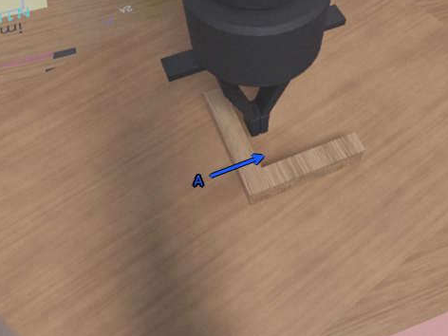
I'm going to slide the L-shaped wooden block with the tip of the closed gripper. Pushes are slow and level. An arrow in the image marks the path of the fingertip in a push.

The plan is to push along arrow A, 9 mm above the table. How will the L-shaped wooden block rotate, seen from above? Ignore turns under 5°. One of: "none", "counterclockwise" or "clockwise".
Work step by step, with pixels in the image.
The push goes from [211, 175] to [261, 156].
In the image, it goes mostly right.
The center of mass is at [269, 152].
The push's line passes through the center of mass.
Pushing right, through the center of mass, slides it with almost no turn.
Answer: none
